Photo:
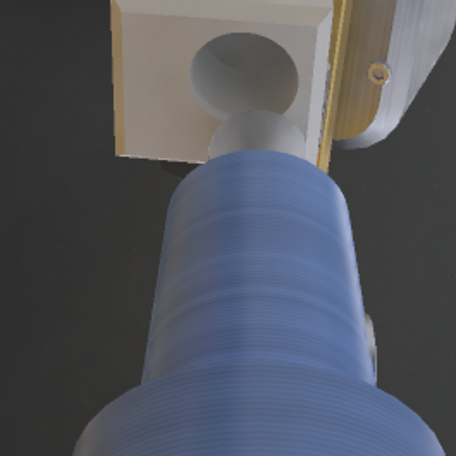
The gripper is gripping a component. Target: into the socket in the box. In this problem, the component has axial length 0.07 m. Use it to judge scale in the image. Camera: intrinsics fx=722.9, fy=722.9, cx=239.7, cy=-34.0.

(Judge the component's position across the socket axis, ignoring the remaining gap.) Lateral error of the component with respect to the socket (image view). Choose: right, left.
Right
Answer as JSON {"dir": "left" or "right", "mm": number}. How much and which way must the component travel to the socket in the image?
{"dir": "left", "mm": 3.1}
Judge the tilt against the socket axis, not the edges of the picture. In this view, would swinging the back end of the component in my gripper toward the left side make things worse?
No
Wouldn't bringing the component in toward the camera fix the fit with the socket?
Yes
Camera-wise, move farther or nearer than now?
Nearer
